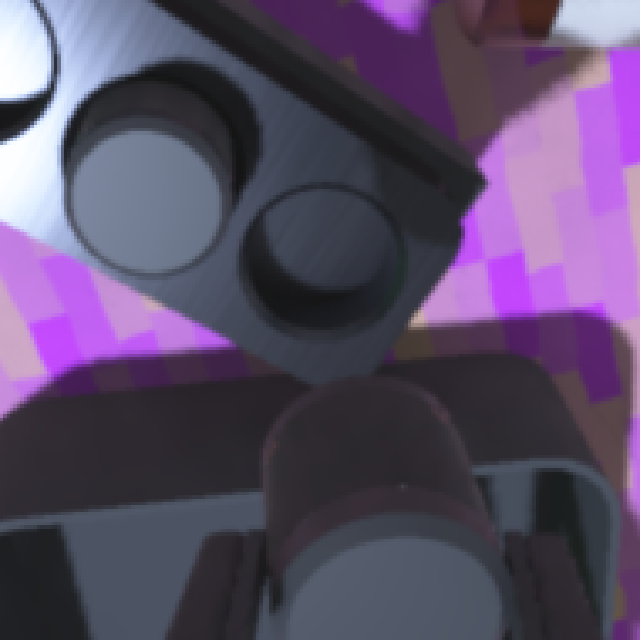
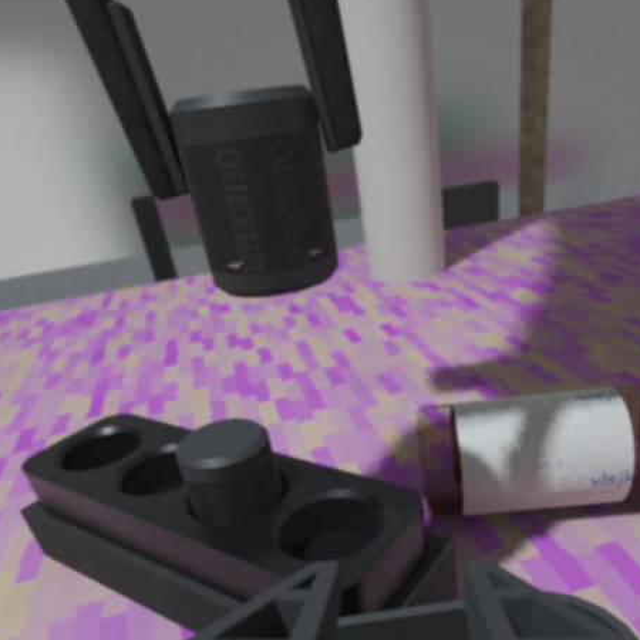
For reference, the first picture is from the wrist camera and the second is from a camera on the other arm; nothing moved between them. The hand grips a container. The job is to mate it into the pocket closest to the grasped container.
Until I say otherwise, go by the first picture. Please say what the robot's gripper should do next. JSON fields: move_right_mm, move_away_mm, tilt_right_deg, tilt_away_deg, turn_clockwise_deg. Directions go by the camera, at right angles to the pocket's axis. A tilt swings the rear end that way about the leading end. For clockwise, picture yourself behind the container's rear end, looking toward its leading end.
{"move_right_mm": 0.2, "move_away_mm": -0.1, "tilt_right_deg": 0, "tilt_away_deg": 0, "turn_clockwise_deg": 0}
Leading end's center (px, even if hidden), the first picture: [361, 456]
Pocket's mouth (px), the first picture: [323, 265]
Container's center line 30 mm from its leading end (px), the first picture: [386, 581]
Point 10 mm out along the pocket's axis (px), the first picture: [327, 285]
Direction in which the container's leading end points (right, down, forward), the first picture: [-0.13, -0.51, 0.85]
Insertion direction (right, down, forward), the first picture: [-0.13, -0.52, 0.84]
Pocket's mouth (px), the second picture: [328, 522]
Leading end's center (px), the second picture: [278, 281]
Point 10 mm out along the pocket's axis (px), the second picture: [323, 496]
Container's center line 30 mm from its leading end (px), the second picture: [249, 138]
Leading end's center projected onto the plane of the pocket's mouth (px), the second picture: [328, 523]
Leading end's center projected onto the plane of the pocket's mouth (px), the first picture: [322, 266]
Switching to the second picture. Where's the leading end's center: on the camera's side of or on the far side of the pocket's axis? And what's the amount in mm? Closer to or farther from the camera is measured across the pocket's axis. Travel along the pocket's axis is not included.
0 mm
